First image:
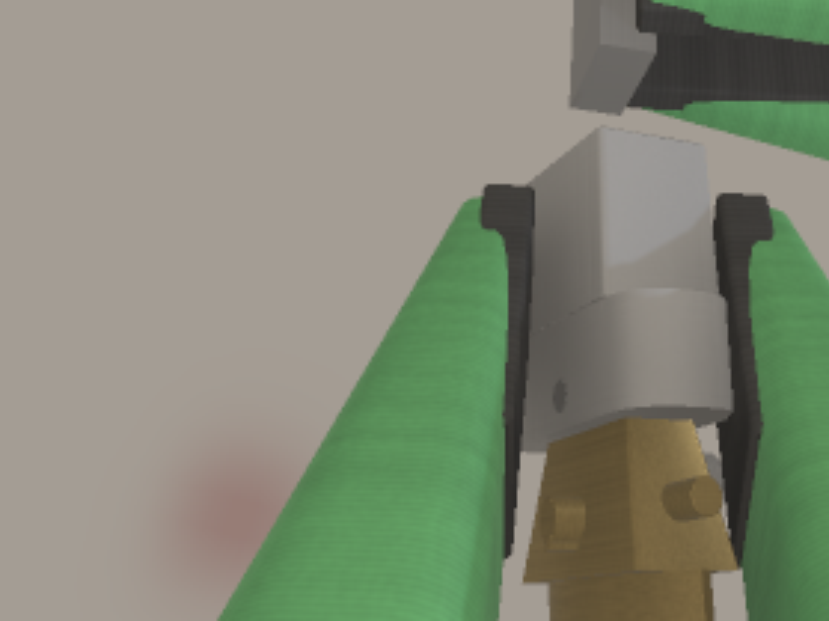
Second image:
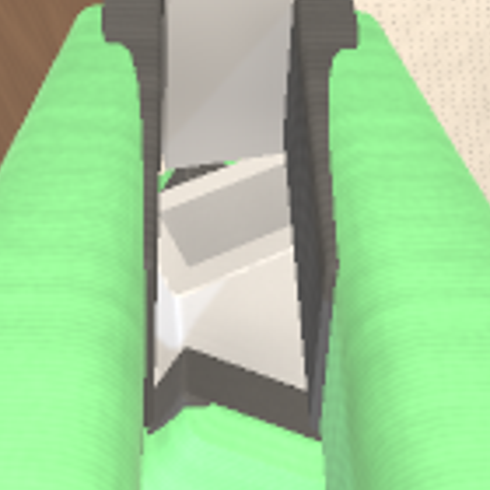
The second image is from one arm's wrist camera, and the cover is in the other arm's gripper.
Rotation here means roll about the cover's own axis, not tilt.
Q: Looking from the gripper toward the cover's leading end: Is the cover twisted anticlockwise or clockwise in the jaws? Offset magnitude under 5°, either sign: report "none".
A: clockwise

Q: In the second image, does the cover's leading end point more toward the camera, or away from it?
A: toward

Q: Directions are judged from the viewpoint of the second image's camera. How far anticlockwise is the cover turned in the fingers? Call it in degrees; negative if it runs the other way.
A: 25.3
